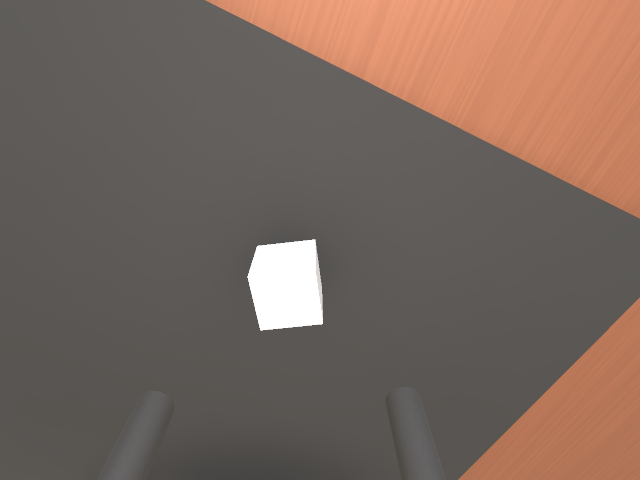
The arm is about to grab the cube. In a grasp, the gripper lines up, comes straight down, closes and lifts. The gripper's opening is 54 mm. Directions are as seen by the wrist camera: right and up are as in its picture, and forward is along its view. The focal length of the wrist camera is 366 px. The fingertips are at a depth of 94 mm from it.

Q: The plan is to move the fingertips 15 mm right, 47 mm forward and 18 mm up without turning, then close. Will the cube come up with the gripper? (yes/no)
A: no

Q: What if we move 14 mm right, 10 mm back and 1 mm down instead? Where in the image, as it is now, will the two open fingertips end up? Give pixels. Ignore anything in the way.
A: (218, 425) and (452, 421)

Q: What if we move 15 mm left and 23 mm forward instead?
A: (157, 368) and (326, 366)

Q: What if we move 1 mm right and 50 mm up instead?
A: (179, 209) and (389, 206)

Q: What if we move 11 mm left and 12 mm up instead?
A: (131, 355) and (341, 352)

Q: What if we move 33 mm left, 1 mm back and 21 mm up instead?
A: (43, 319) and (255, 316)

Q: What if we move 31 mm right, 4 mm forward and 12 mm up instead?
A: (295, 352) and (497, 349)

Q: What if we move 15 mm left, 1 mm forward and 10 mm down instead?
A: (120, 437) and (328, 433)
